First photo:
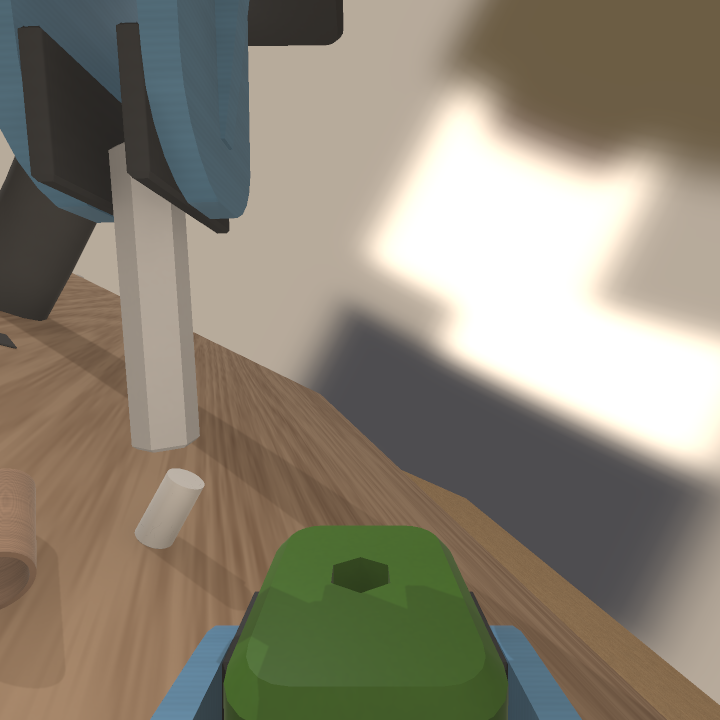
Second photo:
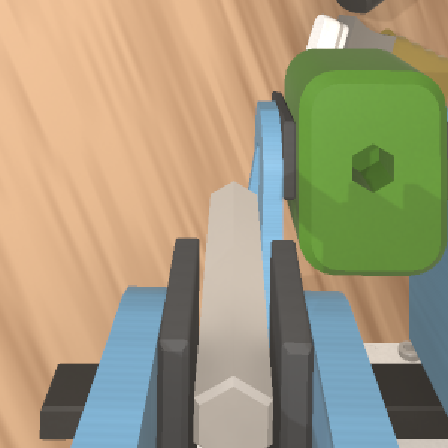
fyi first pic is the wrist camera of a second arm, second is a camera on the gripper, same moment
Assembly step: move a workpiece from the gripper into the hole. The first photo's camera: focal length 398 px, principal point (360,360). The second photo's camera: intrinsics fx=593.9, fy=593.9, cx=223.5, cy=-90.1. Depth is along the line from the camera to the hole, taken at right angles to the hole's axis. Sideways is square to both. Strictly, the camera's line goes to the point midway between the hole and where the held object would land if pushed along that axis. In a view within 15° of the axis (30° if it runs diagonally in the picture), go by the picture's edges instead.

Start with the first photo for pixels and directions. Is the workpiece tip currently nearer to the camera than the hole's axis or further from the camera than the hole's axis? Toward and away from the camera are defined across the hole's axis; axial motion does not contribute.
Further
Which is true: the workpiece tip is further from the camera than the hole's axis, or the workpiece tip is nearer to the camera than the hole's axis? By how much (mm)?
Further, 6.5 mm
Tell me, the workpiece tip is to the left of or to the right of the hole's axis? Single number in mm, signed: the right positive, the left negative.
-24.3
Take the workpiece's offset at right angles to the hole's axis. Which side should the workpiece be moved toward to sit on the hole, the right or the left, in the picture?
right
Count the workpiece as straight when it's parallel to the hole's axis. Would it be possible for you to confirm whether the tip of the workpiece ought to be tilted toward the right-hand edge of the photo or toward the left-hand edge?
It ought to be tilted toward the left-hand edge.
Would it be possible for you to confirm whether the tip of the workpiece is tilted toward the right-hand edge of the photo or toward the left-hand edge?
It is tilted toward the right-hand edge.
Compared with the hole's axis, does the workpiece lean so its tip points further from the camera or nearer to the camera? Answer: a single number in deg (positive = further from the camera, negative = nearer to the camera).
4
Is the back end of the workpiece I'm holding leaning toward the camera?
Yes.
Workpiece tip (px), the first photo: (167,444)
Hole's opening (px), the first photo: (360,573)
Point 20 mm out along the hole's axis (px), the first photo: (360,418)
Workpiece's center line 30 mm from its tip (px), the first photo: (150,207)
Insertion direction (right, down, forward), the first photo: [0.00, 1.00, 0.01]
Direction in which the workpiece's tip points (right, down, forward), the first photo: [0.03, 1.00, 0.08]
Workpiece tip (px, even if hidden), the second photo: (233,206)
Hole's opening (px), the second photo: (373,168)
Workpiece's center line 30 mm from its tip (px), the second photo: (233,365)
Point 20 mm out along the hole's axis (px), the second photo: (410,221)
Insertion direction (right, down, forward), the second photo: [-0.01, 0.05, 1.00]
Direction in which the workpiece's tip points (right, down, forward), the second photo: [0.02, -0.02, 1.00]
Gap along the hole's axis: 16.5 mm
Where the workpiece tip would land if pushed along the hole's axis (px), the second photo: (230,164)
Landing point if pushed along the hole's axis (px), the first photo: (167,571)
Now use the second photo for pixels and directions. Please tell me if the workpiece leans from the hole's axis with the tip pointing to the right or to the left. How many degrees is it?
Right, 3°
